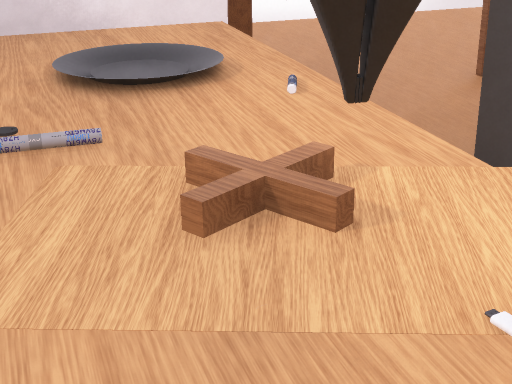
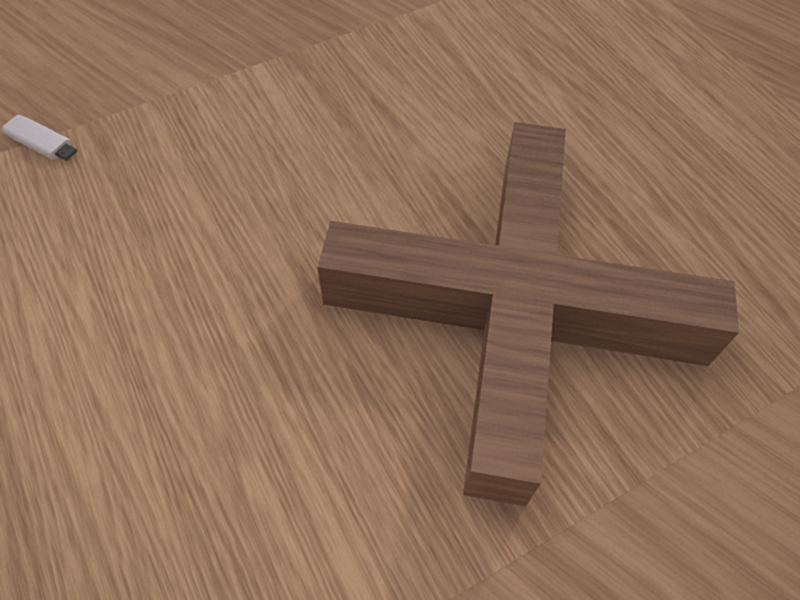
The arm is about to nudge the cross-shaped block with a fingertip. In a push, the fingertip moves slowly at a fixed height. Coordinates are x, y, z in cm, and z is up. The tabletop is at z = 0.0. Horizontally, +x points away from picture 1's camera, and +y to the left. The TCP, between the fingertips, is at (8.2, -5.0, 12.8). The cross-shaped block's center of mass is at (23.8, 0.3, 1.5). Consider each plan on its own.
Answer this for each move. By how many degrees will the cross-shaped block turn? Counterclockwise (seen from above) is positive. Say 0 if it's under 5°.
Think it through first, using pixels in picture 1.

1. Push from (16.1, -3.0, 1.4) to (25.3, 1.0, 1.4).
Center of mass: (263, 185)
Path: (310, 223) to (255, 179)
The line of the push goes through the center of mass.
That leaves almost no lever to turn it.
Answer: 0

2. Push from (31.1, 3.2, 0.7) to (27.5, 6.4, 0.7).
Center of mass: (263, 185)
Path: (232, 163) to (194, 178)
Looking along the push, its line passes 7.0 cm right of the center of mass.
Pushing on the right turns it counterclockwise.
Answer: 21

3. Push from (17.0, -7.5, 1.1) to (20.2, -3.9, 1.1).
Center of mass: (263, 185)
Path: (368, 221) to (317, 205)
Looking along the push, its line passes 0.1 cm right of the center of mass.
That leaves almost no lever to turn it.
Answer: 0

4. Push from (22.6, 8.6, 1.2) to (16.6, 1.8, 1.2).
Center of mass: (263, 185)
Path: (163, 194) to (245, 223)
Looking along the push, its line passes 6.3 cm right of the center of mass.
Pushing on the right turns it counterclockwise.
Answer: 33

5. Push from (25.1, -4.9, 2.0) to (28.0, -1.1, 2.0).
Center of mass: (263, 185)
Path: (325, 172) to (279, 161)
Looking along the push, its line passes 4.2 cm right of the center of mass.
Pushing on the right turns it counterclockwise.
Answer: 22
